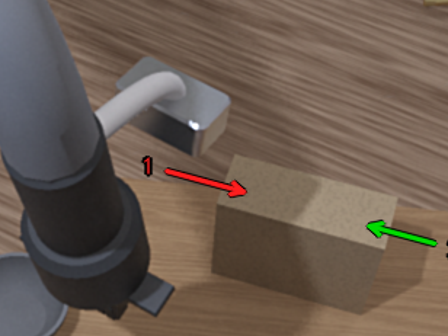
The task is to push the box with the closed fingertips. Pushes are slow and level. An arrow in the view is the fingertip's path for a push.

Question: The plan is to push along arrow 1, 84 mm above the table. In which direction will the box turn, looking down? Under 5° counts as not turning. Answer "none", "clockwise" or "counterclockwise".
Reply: none

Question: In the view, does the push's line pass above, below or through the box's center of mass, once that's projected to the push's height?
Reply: Through it

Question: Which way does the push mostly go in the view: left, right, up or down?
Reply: right

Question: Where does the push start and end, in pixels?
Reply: From (167, 171) to (243, 191)
